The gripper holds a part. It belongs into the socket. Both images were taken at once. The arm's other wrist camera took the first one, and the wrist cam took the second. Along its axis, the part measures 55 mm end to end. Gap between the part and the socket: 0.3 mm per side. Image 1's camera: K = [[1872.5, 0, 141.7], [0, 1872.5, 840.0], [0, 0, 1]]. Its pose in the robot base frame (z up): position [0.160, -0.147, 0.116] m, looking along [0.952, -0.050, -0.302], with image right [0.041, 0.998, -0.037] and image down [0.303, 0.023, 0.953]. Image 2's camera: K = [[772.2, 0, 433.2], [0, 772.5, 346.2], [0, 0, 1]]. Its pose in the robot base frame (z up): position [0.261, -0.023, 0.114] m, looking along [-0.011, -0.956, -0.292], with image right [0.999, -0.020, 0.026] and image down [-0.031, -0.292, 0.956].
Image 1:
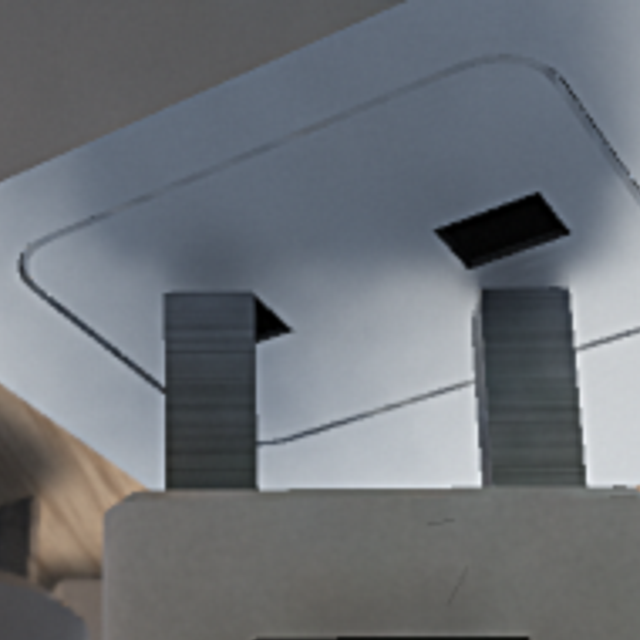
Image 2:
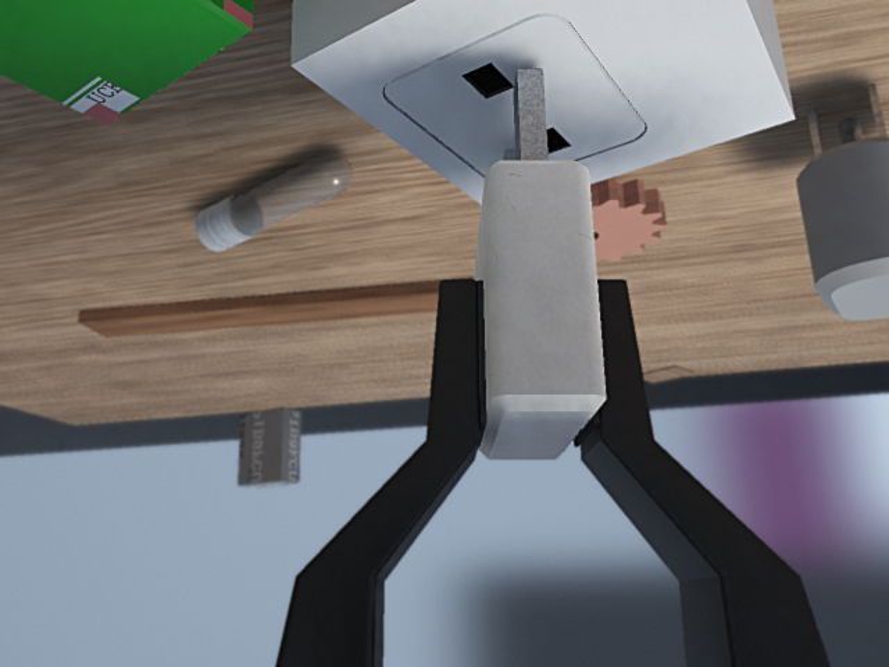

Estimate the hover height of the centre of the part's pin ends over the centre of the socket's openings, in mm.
1.7 mm

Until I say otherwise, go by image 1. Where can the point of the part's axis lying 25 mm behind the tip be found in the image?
(378, 621)

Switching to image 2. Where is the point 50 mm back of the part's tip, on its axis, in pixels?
(532, 405)

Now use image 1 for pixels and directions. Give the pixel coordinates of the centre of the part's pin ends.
(363, 302)

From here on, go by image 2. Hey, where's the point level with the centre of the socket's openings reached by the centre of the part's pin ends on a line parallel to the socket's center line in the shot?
(519, 112)

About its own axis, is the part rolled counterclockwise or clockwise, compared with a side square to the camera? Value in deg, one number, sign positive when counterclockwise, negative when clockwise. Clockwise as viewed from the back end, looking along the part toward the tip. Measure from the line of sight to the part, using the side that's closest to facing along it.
-8

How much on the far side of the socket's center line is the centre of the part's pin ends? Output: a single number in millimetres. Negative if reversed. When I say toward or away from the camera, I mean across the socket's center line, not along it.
-0.2

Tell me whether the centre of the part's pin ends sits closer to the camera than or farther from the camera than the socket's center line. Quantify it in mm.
Closer, 0.2 mm

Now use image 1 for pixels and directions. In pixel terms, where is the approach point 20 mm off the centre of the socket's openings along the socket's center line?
(359, 535)

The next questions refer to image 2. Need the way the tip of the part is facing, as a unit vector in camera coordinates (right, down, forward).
[0.00, -0.94, 0.33]

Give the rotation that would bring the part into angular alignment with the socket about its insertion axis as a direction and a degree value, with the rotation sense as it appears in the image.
anticlockwise 34 deg

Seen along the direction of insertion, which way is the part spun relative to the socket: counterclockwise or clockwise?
It's spun clockwise.

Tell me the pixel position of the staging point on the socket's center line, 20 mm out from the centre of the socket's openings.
(528, 219)

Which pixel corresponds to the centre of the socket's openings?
(520, 113)

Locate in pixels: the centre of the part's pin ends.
(520, 121)

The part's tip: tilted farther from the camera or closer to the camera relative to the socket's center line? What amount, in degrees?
Farther, 2°

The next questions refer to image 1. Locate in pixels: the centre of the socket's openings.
(360, 282)

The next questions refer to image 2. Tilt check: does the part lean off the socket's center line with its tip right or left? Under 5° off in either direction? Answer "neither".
neither

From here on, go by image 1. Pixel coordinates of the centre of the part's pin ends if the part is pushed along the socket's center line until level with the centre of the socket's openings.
(363, 281)

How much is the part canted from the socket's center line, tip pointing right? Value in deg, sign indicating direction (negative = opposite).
-2
